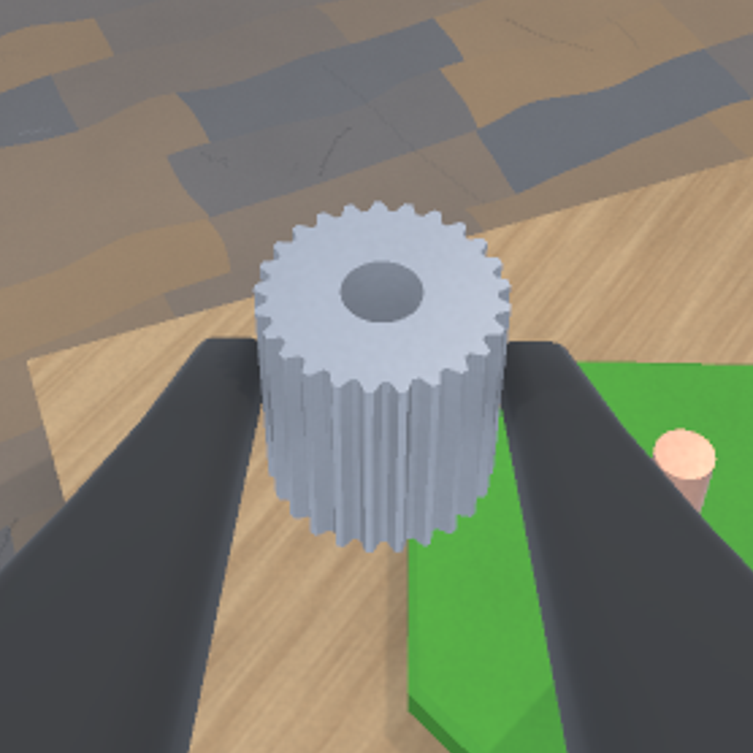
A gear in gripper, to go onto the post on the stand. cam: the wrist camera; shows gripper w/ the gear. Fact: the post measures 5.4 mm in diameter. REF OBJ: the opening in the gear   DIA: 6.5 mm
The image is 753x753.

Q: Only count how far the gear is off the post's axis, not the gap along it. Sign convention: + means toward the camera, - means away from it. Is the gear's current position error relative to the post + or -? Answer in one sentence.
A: The error is +.
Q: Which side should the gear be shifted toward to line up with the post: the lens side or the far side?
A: the far side
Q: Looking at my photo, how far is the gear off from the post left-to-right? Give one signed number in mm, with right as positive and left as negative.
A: -26.5 mm
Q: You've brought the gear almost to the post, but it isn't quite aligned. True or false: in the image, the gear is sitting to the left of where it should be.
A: True
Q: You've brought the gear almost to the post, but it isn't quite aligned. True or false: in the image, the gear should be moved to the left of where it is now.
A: False
